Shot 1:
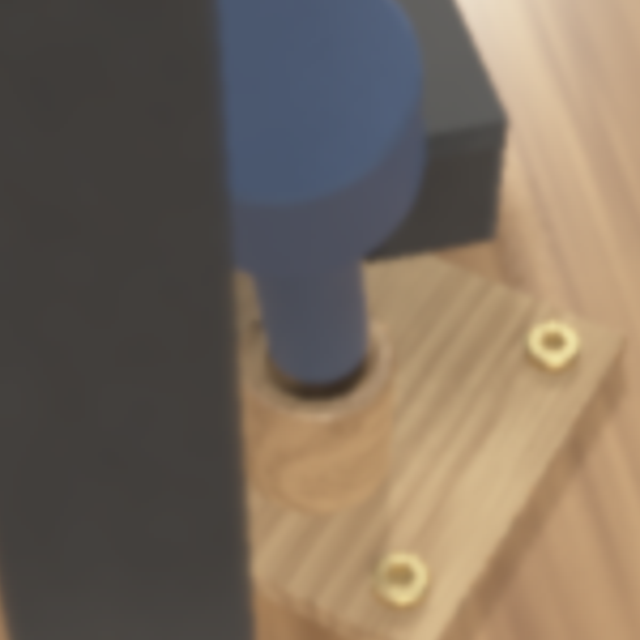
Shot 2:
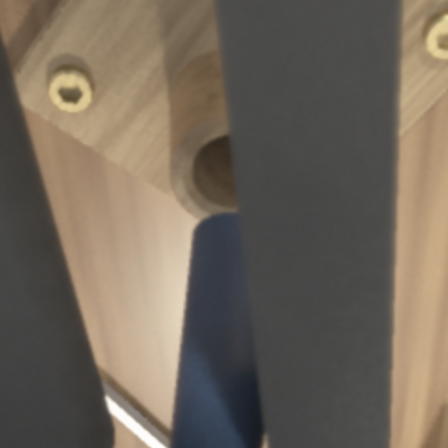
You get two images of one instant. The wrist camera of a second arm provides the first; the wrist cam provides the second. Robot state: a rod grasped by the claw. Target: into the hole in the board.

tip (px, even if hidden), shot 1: [318, 336]
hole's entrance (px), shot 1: [316, 354]
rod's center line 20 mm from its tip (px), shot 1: [301, 232]
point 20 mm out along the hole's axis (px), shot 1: [318, 197]
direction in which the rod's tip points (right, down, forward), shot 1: [0.13, 0.36, 0.92]
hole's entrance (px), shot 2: [235, 176]
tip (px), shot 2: [234, 236]
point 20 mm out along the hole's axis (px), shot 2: [245, 298]
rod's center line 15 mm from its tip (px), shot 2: [223, 359]
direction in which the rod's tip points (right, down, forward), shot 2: [0.05, -0.88, 0.48]
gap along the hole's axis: 6.2 mm
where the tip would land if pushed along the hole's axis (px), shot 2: [231, 201]
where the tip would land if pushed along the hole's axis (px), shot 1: [317, 382]
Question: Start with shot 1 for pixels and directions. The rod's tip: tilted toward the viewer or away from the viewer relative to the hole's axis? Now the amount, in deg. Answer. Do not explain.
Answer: 16° away
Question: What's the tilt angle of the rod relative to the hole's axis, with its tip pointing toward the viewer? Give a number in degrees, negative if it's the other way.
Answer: -16
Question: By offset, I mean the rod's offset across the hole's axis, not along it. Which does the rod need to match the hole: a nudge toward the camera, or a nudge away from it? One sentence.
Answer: It needs a nudge away from the camera.
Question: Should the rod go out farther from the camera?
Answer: Yes
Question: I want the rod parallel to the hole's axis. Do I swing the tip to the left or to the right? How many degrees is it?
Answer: 4° left
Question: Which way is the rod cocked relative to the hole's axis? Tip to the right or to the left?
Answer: right
